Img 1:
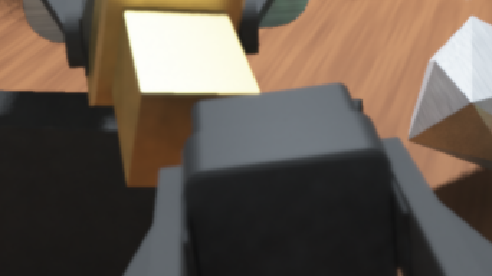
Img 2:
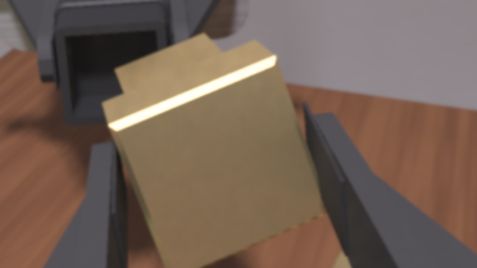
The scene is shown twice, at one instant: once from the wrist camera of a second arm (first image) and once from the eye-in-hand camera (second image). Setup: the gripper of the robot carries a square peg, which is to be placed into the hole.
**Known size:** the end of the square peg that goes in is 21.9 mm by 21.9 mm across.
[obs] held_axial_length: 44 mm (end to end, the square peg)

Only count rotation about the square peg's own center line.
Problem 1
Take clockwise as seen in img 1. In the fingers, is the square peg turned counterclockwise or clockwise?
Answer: clockwise
